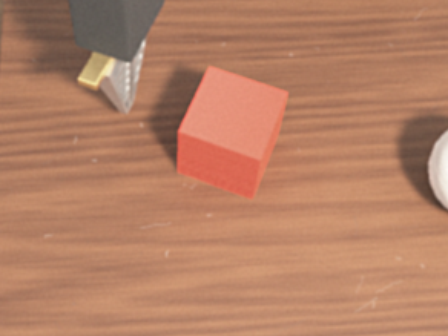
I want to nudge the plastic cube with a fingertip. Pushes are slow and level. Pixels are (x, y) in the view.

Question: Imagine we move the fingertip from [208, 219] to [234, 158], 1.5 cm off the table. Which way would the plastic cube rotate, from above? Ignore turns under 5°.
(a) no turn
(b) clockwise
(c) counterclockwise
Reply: c
